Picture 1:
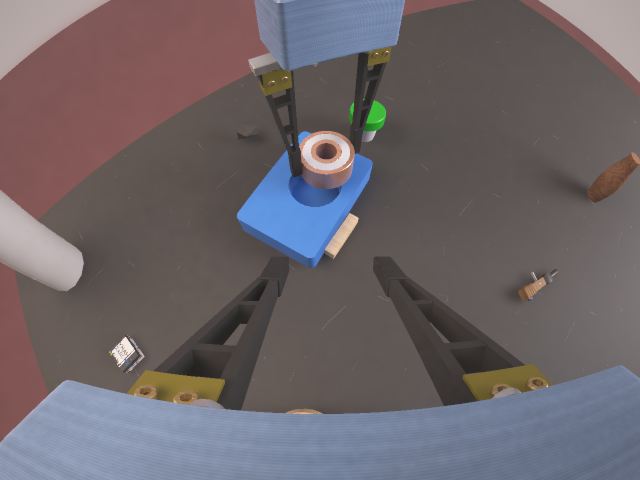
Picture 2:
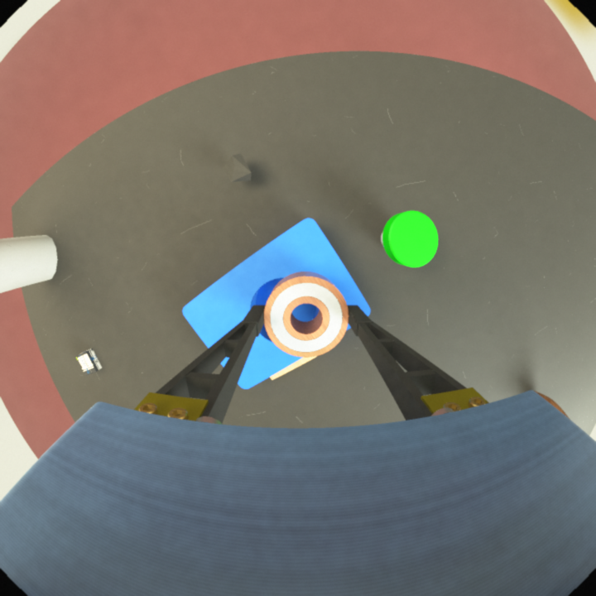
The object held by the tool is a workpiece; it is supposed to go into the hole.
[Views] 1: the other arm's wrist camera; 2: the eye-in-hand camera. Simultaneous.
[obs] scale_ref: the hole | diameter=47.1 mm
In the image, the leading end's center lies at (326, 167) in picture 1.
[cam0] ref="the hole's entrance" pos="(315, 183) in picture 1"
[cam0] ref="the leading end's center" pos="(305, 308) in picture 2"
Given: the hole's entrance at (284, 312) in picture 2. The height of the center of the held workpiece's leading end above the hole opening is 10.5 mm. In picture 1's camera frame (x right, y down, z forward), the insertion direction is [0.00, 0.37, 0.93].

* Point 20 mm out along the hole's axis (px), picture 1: (314, 171)
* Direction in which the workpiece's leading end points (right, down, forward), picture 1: [0.00, 0.37, 0.93]
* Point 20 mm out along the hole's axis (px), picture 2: (282, 321)
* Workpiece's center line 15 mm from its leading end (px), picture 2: (306, 315)
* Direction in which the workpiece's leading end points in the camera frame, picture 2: [0.00, -0.22, 0.98]
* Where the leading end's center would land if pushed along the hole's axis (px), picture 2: (304, 304)
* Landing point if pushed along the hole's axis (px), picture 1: (325, 173)
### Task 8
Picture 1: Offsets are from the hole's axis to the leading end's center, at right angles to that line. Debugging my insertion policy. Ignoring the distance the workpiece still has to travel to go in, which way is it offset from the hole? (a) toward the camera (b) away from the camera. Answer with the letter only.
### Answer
b
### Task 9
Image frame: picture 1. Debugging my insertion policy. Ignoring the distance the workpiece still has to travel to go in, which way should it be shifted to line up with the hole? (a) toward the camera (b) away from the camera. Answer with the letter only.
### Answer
a
